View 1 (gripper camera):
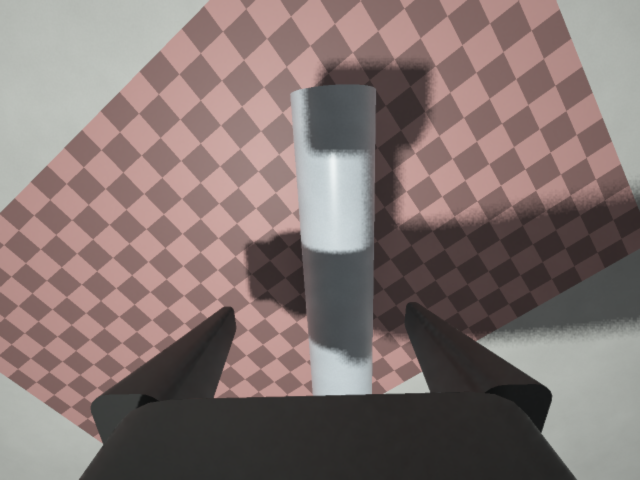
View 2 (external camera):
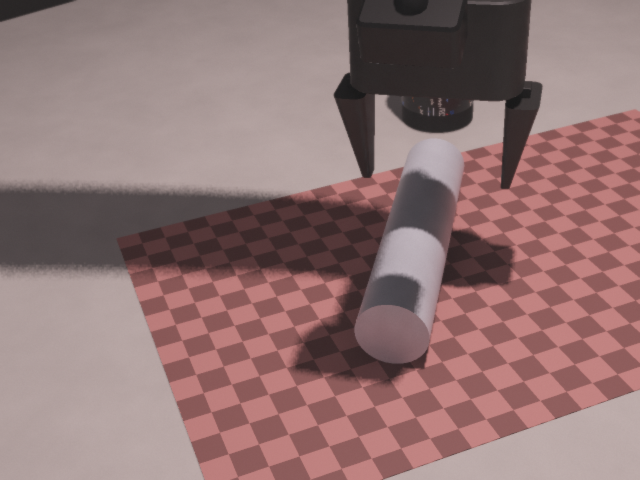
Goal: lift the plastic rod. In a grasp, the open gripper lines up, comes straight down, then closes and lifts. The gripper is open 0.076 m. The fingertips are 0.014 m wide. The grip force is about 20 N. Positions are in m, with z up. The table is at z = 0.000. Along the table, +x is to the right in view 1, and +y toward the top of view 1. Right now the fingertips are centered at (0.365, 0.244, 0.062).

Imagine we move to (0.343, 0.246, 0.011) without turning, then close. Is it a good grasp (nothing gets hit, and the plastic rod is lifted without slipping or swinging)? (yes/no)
no
